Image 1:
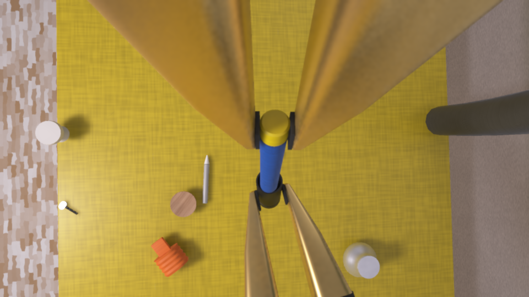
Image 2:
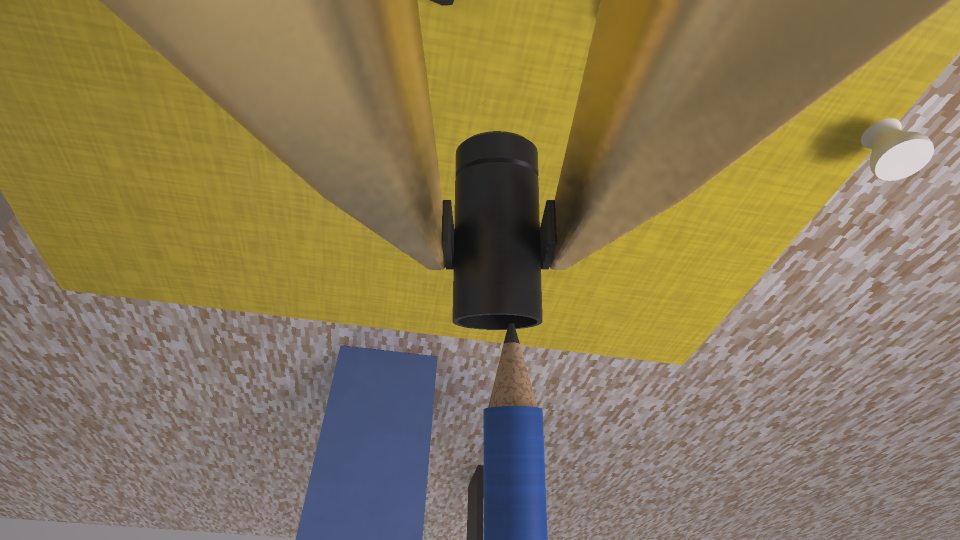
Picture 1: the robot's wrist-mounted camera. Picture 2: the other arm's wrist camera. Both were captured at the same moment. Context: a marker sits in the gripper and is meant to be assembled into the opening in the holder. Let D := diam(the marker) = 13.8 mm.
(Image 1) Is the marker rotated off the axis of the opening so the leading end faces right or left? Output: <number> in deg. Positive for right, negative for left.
-1
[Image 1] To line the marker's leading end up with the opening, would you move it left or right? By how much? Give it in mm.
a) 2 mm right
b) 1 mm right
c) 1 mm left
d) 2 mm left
b
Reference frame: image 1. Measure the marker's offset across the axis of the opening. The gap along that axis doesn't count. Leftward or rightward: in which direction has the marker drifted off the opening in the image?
Leftward
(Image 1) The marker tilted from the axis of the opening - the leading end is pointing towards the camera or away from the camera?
away
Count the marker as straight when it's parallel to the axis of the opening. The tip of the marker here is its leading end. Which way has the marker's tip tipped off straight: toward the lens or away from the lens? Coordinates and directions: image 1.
Away from the lens, by 5°.
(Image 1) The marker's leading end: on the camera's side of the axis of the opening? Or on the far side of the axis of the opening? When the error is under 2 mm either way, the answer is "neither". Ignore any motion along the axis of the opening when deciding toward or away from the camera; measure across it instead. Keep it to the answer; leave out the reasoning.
camera's side
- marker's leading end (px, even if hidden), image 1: [268, 190]
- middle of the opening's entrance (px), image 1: [269, 181]
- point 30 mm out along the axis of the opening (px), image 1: [269, 168]
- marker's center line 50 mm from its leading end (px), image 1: [269, 173]
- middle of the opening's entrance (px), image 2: [497, 322]
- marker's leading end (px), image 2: [511, 324]
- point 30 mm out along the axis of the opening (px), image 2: [497, 441]
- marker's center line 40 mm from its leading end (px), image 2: [514, 499]
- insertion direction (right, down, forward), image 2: [0.00, -0.96, 0.28]
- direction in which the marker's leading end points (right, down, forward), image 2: [0.00, -0.93, 0.37]
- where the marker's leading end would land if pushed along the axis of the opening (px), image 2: [511, 316]
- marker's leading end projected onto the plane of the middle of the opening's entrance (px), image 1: [268, 190]
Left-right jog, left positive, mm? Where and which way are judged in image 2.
4 mm
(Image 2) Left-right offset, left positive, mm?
-4 mm
